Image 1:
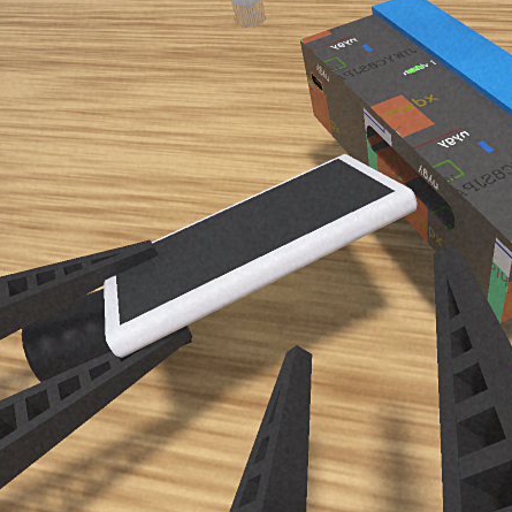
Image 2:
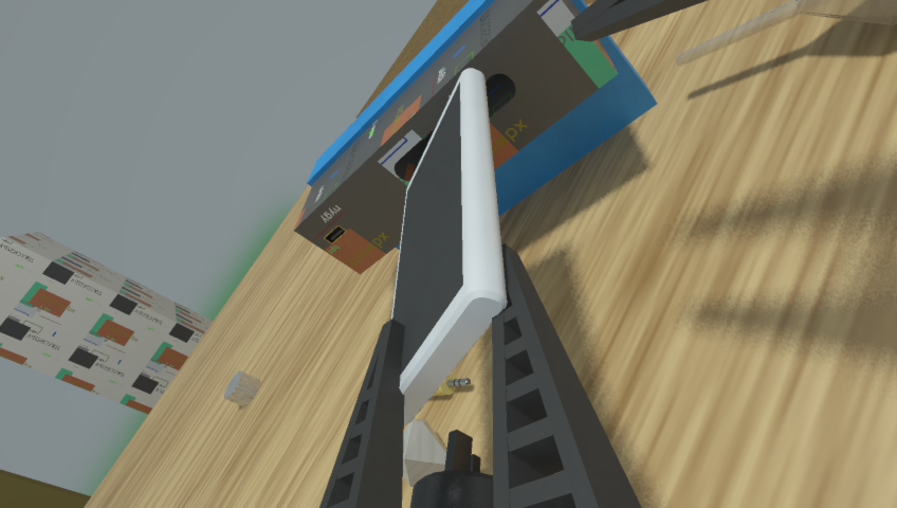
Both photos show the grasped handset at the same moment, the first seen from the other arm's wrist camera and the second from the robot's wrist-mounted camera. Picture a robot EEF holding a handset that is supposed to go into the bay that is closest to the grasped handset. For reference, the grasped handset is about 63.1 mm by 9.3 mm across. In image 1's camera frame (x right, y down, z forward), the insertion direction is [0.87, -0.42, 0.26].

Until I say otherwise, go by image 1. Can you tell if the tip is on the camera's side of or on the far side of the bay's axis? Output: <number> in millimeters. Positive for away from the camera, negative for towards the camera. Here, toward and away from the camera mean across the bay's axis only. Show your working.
Image 1: tip at (378, 178), bay at (406, 174)
Image 2: tip at (442, 138), bay at (451, 132)
Let g be the gap along the axis, d the offset away from image 1's camera, and s the offset downward in image 1
s ≈ -3.1 mm
In image 1 it looks 10.7 mm out along the axis: 0.92 g + 0.39 d = 10.7
In image 2 it looks 2.8 mm out along the axis: 0.48 g + 0.88 d - 0.05 s = 2.8
Solving: g = 13.5 mm, d = -4.3 mm
Answer: -4.3
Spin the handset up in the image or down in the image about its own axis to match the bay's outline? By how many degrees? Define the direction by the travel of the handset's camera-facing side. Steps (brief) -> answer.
Across its tip, its midline runs from (375, 170) to (380, 186)
Matched to the bay, that would run from (377, 171) to (379, 185)
So it's rolled about 21° up in the image
Answer: 21° down
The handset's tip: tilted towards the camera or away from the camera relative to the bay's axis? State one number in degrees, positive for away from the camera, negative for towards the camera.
-2
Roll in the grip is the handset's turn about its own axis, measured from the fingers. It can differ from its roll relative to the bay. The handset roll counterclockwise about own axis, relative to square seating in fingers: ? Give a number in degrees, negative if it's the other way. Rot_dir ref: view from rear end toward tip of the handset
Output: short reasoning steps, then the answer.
Across its tip, its midline runs from (375, 170) to (380, 186)
Square in the fingers, that would run from (377, 171) to (379, 185)
So it's rolled about 21° counterclockwise
Answer: 21
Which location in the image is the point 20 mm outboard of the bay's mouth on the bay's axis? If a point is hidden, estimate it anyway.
(363, 193)
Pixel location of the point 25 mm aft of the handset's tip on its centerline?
(321, 205)
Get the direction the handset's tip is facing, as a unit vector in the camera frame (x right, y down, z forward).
[0.86, -0.45, 0.23]
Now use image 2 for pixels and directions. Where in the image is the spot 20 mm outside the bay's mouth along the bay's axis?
(449, 157)
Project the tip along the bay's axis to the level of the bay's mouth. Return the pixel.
(444, 122)
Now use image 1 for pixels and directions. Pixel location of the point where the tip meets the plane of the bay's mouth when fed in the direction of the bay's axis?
(407, 165)
